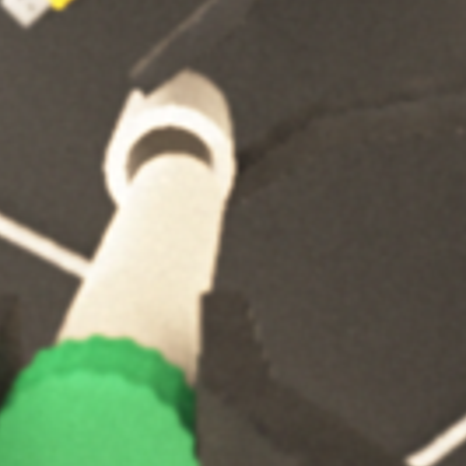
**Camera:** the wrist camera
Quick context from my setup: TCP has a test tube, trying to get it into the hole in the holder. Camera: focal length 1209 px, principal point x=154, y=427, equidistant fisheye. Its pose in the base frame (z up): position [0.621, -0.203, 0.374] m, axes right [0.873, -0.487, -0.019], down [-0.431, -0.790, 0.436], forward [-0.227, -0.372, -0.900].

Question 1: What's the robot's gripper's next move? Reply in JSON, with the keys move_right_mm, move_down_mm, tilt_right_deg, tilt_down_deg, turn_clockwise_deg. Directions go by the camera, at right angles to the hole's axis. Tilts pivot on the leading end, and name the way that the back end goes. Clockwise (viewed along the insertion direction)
{"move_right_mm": -1.4, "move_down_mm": -3.2, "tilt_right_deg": 3, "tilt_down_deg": 0, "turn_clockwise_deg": 0}

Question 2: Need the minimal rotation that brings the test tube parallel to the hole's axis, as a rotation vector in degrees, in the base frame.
[1, 3, 0]

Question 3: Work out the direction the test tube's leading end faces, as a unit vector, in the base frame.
[0.06, -0.05, -1.00]

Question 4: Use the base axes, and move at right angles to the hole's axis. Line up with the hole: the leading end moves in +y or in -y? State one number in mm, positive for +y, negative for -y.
3.4
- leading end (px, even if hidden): x=176, y=199
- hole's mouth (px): x=169, y=168
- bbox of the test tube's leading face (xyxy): [135, 158, 218, 238]
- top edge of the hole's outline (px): x=170, y=123
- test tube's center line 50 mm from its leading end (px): x=146, y=295
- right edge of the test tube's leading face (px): x=218, y=200
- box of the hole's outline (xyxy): [123, 123, 216, 213]
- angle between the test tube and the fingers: 2.9°
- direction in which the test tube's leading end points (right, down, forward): [0.09, -0.42, 0.90]
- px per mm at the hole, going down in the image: 5.7

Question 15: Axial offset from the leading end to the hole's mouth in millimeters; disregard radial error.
Unclear when looking along the axis: probably 0 to 16 mm. A look from the side would help.
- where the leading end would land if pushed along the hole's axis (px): x=177, y=187
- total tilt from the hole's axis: 2.9°
